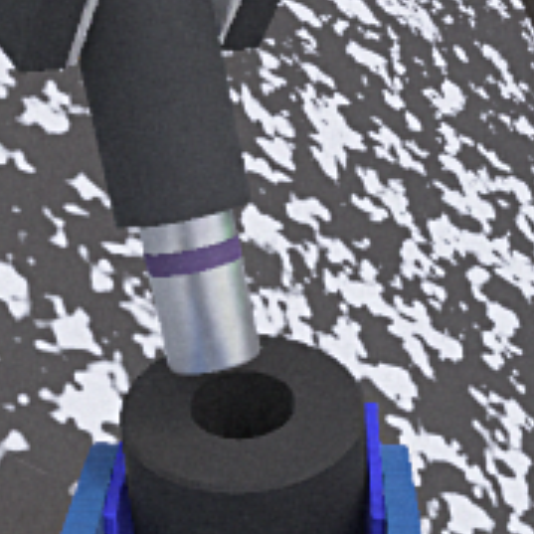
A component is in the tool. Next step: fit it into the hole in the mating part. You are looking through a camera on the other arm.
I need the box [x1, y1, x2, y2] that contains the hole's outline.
[189, 371, 295, 439]
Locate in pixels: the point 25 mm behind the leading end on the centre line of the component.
(150, 55)
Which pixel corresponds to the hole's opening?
(242, 404)
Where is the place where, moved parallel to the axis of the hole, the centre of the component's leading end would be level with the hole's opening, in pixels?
(217, 391)
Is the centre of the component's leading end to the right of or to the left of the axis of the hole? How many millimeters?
left, 2.0 mm
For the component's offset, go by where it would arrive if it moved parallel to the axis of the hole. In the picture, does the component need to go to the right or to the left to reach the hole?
It needs to go to the right.
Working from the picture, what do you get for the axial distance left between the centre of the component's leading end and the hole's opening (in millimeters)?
3.3 mm
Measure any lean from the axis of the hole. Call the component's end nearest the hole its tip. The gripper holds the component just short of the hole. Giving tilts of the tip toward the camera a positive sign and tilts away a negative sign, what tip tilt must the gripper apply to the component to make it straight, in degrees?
-23°
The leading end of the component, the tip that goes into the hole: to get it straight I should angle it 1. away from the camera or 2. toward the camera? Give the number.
1
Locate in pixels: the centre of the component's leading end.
(215, 360)
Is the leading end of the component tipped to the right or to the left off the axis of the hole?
right
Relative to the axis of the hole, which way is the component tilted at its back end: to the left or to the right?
left
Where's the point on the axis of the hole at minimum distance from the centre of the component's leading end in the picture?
(240, 372)
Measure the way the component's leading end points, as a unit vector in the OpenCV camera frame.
[0.19, 0.96, 0.21]
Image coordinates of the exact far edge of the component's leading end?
(217, 348)
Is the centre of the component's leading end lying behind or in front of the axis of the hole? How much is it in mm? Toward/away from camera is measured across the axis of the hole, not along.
behind, 1.9 mm
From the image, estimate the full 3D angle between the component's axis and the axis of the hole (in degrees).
24 degrees
